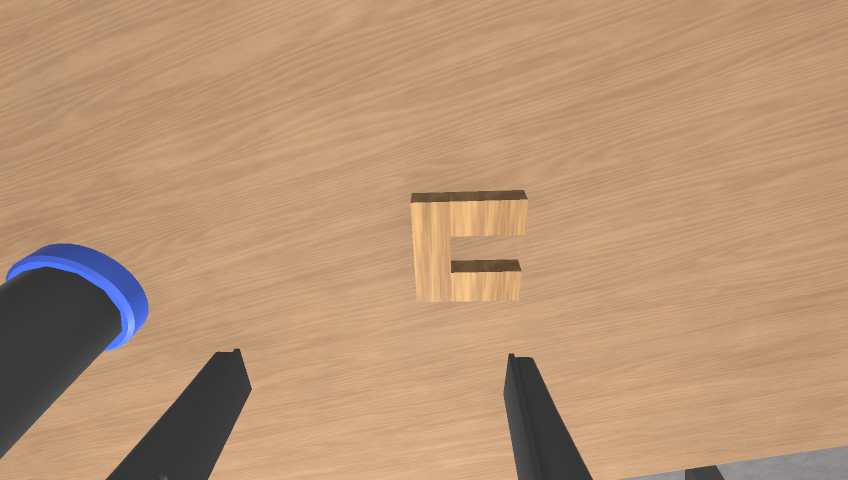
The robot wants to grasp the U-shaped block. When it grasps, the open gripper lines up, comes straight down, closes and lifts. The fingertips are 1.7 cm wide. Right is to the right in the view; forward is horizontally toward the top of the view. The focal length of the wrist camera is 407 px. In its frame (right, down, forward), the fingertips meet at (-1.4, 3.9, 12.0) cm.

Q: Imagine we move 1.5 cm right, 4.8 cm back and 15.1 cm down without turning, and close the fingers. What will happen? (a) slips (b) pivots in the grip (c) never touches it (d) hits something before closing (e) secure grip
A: e
